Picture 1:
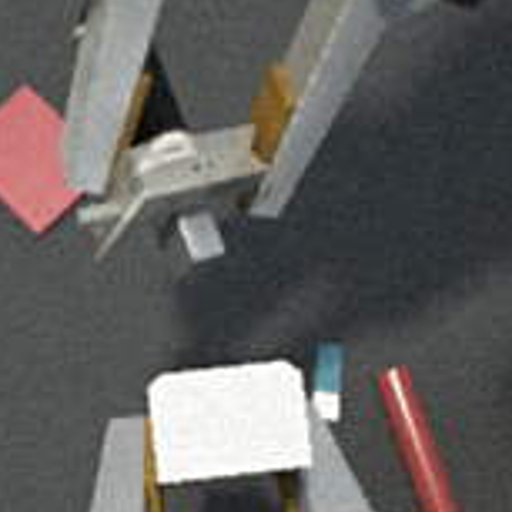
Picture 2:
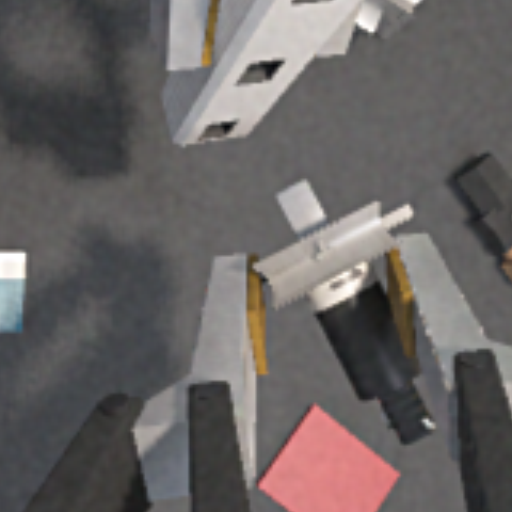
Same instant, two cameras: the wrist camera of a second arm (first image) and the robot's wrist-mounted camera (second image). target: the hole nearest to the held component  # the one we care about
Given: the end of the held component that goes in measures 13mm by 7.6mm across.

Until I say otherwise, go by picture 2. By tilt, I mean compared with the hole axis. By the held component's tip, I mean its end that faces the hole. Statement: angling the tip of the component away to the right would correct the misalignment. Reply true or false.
true
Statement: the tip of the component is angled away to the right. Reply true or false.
false
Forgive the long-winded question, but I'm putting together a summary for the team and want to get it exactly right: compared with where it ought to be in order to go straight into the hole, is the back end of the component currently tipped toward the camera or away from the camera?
Away
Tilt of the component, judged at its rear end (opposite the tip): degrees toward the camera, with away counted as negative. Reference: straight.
-6°
